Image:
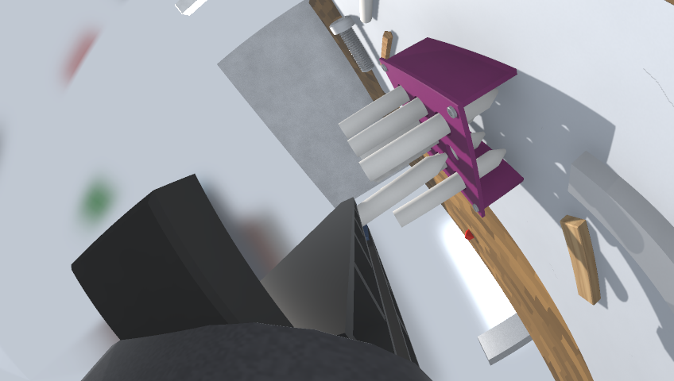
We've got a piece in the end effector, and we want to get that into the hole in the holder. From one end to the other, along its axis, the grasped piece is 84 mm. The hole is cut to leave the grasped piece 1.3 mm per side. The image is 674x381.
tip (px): x=446, y=155
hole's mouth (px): x=452, y=155
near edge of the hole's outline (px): x=455, y=153
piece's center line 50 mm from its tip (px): x=372, y=207
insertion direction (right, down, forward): [0.83, -0.52, -0.19]
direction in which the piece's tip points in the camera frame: [0.80, -0.57, -0.19]
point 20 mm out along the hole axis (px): x=423, y=173
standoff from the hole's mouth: 3.9 mm
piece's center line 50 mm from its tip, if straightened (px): x=369, y=202
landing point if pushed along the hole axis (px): x=452, y=151

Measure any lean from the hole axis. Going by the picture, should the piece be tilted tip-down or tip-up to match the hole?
tip-down
